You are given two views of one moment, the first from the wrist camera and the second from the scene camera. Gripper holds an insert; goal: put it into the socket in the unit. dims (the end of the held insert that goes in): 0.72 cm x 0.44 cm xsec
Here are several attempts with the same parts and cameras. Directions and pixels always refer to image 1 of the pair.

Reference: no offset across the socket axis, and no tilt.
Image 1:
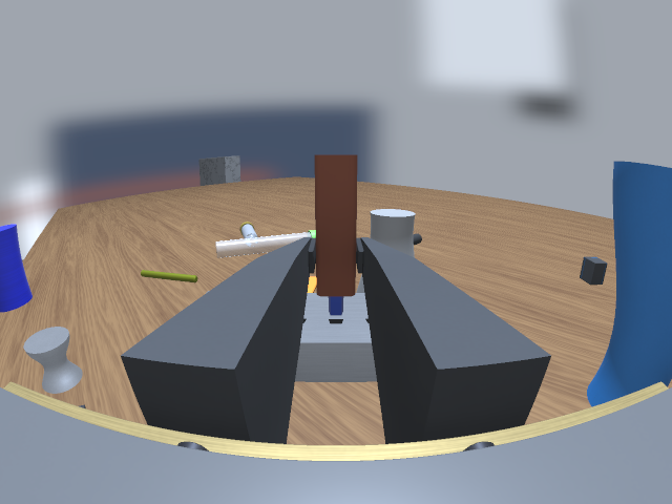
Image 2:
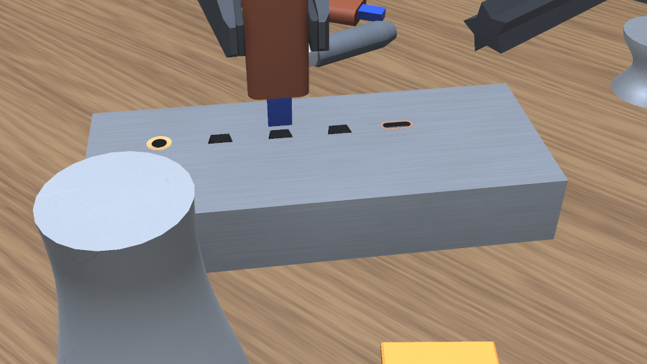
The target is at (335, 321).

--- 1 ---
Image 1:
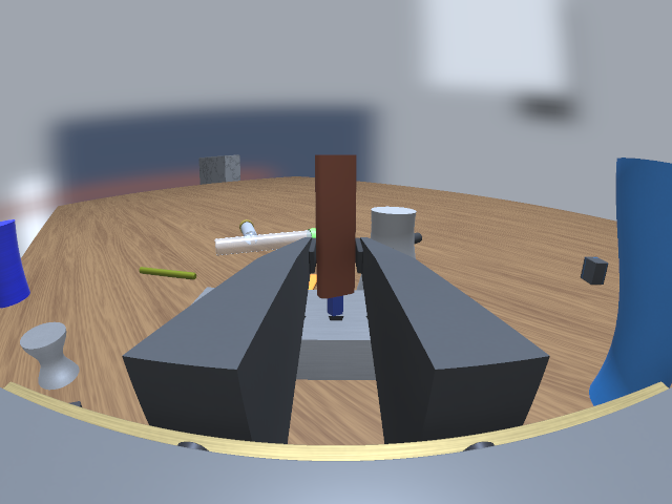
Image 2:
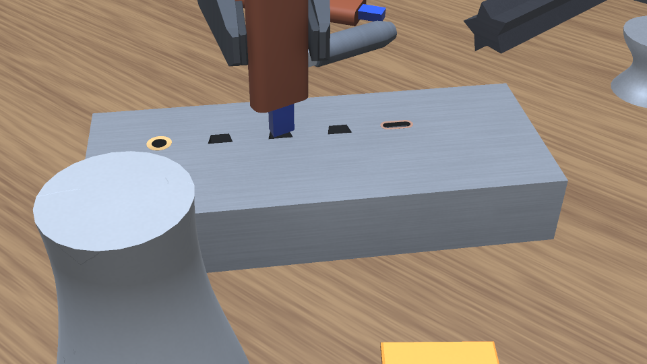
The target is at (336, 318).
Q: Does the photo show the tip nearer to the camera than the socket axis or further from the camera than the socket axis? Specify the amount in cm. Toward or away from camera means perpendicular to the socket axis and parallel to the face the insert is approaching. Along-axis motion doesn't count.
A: further, 0.1 cm
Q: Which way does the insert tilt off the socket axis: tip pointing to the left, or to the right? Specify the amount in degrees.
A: right, 0.4°
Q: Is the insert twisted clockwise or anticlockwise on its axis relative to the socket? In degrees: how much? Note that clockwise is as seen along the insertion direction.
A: anticlockwise, 24.7°
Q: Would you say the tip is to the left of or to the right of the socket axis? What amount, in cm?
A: 0.0 cm

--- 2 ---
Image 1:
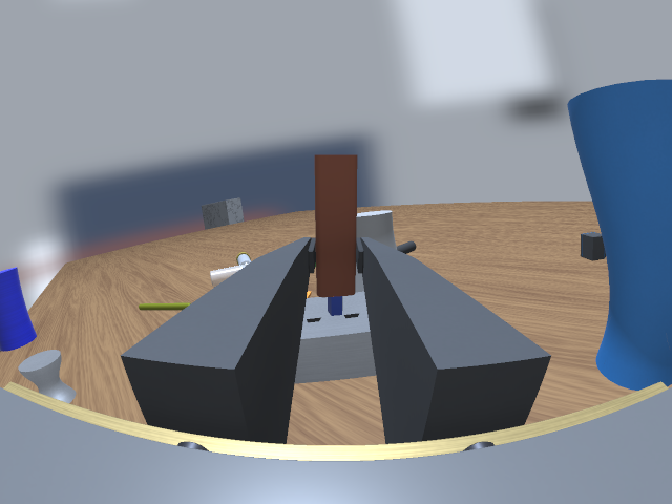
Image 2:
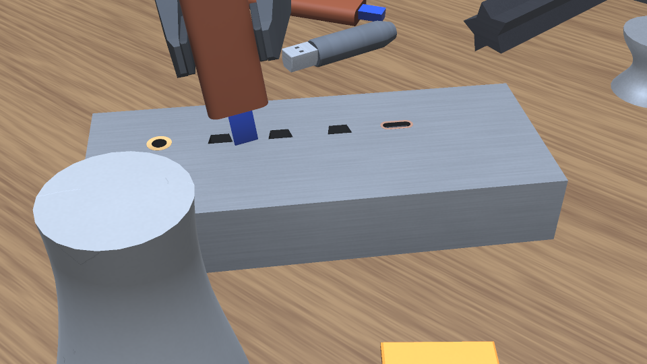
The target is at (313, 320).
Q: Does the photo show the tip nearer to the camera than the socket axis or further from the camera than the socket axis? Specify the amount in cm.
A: further, 0.2 cm
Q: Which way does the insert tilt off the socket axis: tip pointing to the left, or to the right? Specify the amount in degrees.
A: left, 6.8°
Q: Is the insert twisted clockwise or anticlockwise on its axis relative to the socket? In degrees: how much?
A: anticlockwise, 9.8°
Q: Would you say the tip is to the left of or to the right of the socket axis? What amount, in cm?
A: right, 1.1 cm
